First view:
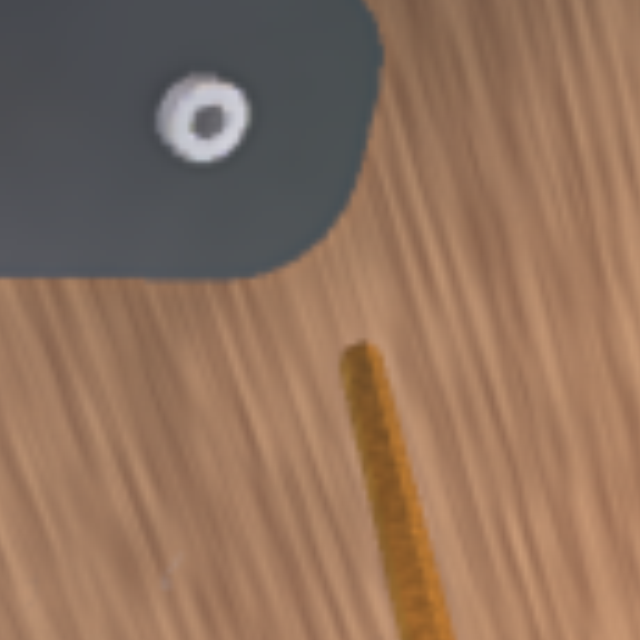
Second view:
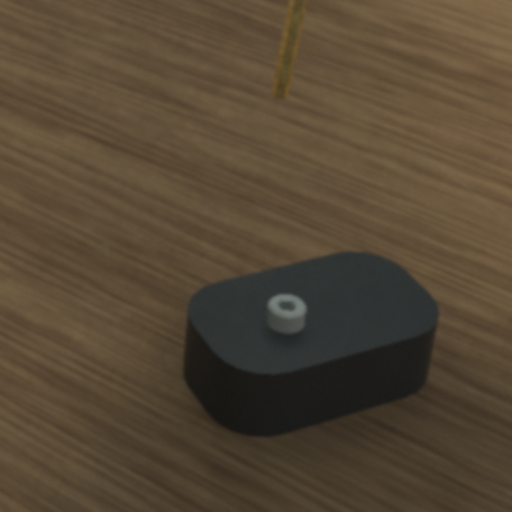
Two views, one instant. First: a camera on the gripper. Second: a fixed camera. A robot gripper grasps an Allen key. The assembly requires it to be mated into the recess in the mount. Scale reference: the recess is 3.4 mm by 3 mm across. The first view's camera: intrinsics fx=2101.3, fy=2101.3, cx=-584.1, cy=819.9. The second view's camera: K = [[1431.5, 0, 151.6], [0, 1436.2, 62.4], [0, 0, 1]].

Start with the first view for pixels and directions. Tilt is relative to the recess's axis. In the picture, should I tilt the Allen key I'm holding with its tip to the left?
Yes
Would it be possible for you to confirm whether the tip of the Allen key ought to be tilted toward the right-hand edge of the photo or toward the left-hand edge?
It ought to be tilted toward the left-hand edge.
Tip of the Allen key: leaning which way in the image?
Right
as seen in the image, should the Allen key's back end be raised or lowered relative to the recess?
it should be raised.
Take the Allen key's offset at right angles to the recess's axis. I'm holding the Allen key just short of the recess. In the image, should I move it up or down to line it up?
up
